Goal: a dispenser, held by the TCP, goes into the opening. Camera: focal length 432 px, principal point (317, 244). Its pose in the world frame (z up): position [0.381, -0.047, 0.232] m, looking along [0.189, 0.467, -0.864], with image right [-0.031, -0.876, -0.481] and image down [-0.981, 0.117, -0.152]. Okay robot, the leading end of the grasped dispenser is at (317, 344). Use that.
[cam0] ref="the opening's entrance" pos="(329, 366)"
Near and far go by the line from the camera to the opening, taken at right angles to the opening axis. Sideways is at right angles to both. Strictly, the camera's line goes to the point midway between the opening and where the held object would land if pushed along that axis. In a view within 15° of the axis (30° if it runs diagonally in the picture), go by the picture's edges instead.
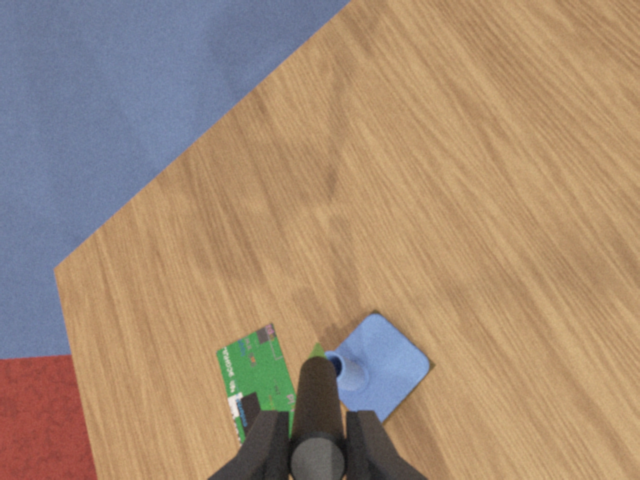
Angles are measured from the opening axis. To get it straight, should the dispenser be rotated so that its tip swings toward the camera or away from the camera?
Toward the camera
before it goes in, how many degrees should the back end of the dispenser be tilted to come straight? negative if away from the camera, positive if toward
-25.6°
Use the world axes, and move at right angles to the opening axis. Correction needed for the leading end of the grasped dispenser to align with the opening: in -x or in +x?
-x
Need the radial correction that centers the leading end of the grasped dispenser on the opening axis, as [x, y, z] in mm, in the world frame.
[-9.7, -5.8, 0.9]
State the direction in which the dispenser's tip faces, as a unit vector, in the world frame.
[0.19, 0.47, -0.86]
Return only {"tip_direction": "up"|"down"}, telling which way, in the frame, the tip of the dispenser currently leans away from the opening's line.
{"tip_direction": "up"}
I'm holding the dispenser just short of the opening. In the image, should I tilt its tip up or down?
Down
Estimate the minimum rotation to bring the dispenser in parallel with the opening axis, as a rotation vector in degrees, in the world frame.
[-17, 21, 8]
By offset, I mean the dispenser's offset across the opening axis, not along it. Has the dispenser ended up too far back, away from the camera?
Yes
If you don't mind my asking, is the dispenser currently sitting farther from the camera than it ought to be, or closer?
farther
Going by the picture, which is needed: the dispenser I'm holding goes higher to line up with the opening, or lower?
lower
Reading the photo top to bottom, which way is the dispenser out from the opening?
Toward the top
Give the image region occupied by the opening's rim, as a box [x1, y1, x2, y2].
[317, 353, 342, 380]
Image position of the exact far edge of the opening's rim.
(318, 361)
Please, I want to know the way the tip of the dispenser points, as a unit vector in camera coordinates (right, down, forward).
[0.00, 0.00, 1.00]
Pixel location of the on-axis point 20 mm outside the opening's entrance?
(317, 361)
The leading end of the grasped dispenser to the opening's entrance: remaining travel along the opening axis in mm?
2.9 mm
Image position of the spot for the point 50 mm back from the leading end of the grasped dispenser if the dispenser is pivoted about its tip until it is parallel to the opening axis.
(278, 322)
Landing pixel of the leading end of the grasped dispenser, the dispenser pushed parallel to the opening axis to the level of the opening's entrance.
(319, 345)
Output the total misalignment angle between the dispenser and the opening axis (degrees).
28.3°
